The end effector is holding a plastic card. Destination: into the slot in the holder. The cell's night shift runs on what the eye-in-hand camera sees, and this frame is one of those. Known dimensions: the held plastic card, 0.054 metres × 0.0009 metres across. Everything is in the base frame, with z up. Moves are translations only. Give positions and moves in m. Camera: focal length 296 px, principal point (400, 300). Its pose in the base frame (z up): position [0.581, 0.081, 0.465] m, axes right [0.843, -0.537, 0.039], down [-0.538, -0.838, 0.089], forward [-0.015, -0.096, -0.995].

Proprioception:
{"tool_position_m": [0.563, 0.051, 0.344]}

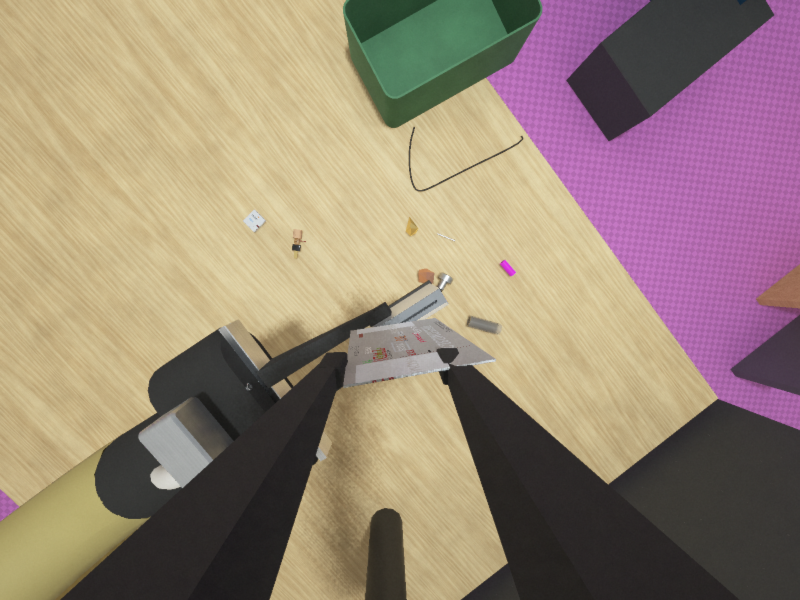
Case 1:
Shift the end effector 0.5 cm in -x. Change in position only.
[-0.005, 0.000, 0.000]
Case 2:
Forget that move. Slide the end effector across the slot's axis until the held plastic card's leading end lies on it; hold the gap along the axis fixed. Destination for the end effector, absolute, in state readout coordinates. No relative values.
[0.567, 0.049, 0.344]
